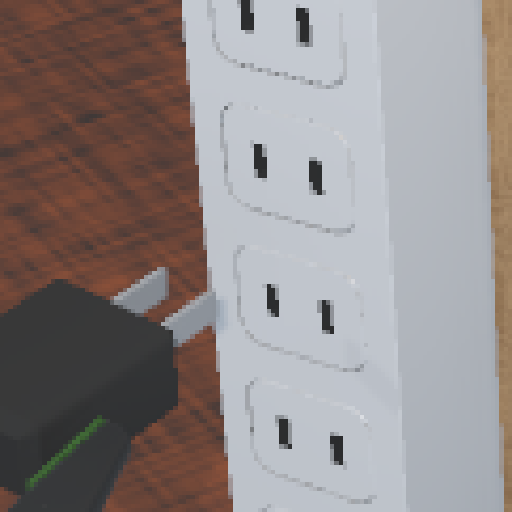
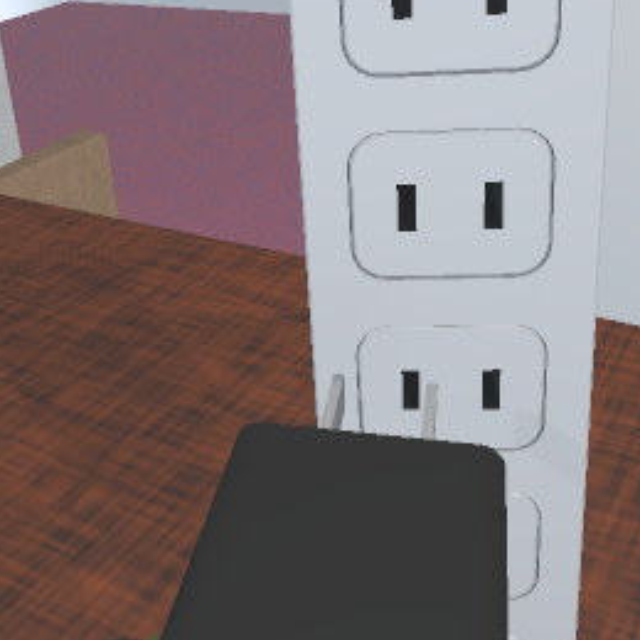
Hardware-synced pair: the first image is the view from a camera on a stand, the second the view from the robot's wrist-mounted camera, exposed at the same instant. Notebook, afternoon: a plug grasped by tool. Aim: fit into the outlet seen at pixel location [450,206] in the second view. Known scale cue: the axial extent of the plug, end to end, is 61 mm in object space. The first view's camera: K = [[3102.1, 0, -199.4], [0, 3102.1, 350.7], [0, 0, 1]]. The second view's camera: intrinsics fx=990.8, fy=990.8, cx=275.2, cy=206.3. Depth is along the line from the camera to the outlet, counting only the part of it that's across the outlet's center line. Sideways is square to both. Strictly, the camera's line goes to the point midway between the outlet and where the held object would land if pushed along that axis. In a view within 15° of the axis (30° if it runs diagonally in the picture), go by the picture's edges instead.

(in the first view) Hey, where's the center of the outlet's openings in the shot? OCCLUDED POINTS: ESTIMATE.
[287, 168]
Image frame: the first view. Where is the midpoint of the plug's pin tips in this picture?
[190, 291]
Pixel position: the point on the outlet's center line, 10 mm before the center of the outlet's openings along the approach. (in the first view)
[257, 192]
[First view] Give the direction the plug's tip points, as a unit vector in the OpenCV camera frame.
[0.73, -0.47, 0.50]
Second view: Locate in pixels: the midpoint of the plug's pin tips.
[384, 396]
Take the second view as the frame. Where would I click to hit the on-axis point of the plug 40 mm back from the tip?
[346, 620]
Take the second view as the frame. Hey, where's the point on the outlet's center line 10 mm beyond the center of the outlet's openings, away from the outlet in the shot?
[454, 235]
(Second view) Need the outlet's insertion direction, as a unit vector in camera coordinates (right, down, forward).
[0.10, -0.40, 0.91]
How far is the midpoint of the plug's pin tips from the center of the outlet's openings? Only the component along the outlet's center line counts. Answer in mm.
20 mm
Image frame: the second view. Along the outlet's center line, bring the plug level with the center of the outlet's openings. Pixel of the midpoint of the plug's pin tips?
[384, 321]
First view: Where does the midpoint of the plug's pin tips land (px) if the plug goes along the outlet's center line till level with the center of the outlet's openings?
[251, 241]
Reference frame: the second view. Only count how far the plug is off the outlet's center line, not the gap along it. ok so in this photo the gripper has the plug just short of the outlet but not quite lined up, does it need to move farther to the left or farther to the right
farther to the right
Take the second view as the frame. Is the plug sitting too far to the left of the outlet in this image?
Yes
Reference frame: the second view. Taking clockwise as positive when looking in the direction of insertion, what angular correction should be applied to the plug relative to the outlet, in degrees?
-3°
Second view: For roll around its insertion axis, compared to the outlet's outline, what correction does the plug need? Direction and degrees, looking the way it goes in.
Counterclockwise 3°
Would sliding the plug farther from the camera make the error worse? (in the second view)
Yes
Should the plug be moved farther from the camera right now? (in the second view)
No
